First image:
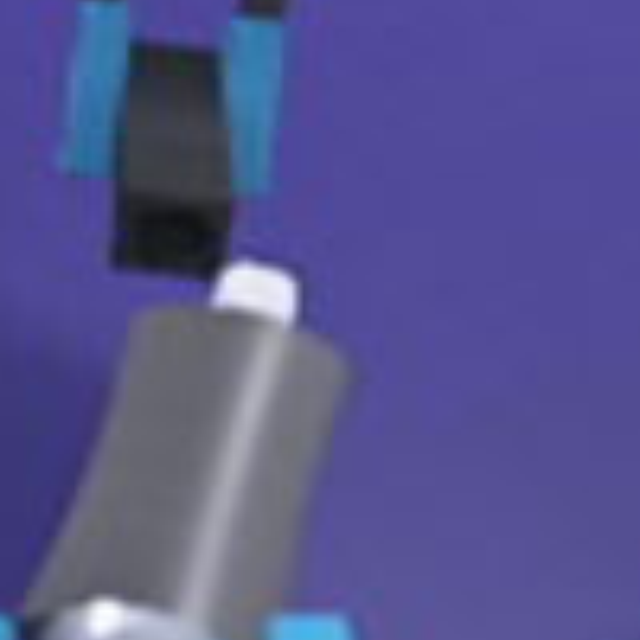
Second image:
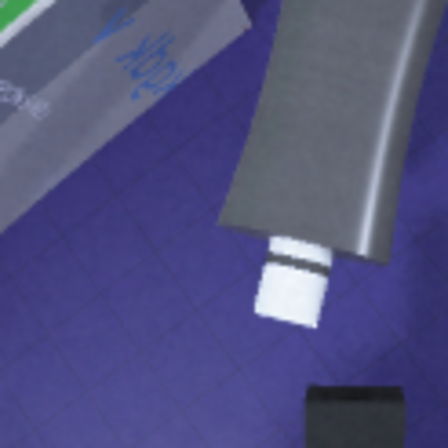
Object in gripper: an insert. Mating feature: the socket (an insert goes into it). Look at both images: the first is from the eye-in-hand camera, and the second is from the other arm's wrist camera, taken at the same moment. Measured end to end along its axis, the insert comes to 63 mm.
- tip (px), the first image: (258, 289)
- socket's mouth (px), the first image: (171, 236)
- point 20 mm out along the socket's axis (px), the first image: (174, 345)
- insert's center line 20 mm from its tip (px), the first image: (216, 429)
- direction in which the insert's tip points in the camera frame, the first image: [0.25, -0.56, 0.79]
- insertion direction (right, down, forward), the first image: [0.01, -0.45, 0.89]
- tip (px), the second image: (284, 319)
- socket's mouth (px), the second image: (354, 393)
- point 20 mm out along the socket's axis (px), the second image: (355, 231)
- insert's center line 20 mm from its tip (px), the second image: (323, 163)
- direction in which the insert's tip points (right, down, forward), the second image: [-0.23, 0.97, -0.12]
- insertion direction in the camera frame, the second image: [0.00, 1.00, 0.05]
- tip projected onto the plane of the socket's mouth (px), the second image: (285, 393)
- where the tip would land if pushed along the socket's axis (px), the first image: (252, 242)

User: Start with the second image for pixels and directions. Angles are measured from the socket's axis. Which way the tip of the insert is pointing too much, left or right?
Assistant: It points too much to the left.

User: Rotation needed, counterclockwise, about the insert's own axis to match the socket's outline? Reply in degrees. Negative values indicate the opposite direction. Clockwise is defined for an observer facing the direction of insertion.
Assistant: -1.3

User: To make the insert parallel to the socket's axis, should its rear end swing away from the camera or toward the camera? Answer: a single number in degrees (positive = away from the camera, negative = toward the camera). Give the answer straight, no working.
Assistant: -9.8

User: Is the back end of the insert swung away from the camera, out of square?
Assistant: Yes

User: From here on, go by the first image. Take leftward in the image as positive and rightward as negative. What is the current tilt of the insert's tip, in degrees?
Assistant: -14.9°

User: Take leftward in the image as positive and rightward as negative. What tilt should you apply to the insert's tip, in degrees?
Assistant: 14.9°
